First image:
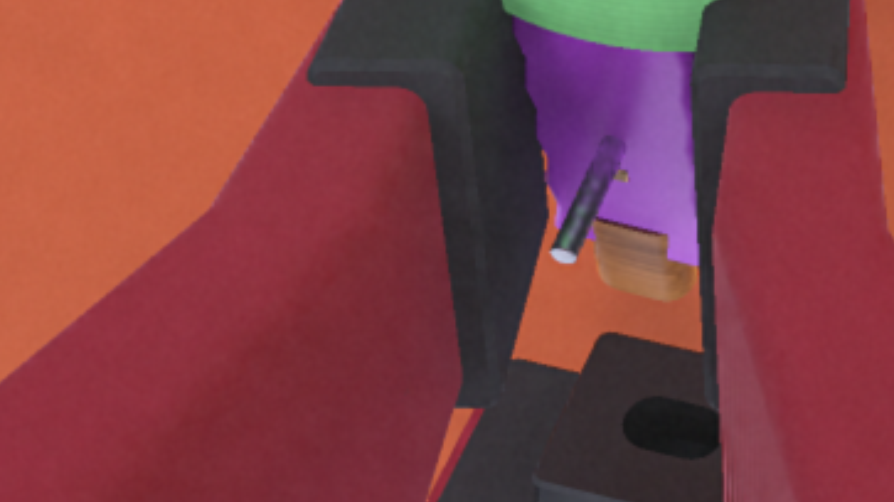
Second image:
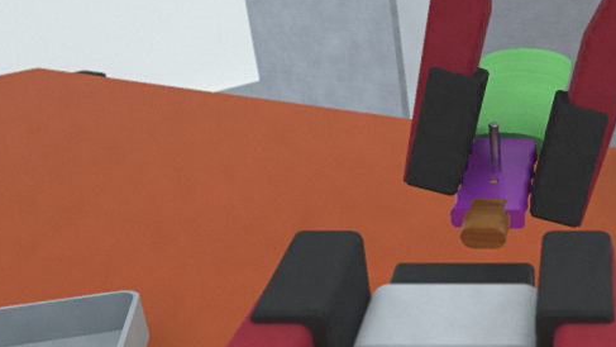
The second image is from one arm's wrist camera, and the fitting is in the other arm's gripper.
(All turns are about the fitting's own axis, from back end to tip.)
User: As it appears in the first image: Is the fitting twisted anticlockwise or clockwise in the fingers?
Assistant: Clockwise
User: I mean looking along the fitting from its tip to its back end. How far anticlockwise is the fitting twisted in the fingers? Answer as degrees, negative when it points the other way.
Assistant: 15
